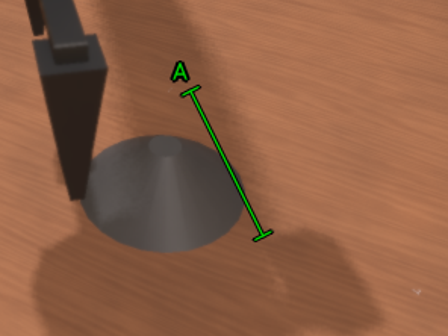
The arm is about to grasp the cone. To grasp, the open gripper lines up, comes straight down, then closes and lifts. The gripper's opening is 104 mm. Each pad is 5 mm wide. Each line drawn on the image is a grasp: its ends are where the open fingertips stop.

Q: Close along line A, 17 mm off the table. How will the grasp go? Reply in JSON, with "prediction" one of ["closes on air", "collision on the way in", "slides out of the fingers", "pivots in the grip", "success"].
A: {"prediction": "closes on air"}
